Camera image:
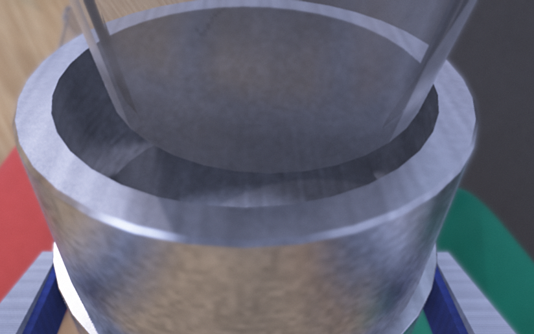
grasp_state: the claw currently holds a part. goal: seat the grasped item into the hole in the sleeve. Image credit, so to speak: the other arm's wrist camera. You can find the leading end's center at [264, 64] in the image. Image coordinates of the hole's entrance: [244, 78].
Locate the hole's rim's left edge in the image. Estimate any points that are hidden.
[60, 76]

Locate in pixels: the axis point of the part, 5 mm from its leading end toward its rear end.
[266, 19]

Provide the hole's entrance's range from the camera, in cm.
5.3 cm

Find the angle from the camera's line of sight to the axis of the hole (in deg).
61

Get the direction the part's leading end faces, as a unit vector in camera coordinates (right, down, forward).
[0.01, 0.68, 0.74]

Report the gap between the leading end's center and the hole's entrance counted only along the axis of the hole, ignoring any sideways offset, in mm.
1.4

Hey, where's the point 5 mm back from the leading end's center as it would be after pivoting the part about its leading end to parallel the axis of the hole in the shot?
[266, 18]

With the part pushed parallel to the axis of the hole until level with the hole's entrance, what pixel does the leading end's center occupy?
[264, 76]

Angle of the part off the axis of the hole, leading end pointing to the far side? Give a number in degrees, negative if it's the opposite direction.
5

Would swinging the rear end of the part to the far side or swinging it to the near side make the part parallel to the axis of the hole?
far side

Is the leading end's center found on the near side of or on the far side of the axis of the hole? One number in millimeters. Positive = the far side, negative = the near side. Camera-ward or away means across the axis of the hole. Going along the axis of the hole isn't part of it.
0.3

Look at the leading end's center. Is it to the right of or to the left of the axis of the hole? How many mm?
2.2 mm right

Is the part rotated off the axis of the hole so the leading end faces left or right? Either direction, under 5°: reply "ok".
ok

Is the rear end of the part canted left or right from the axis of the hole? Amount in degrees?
0°
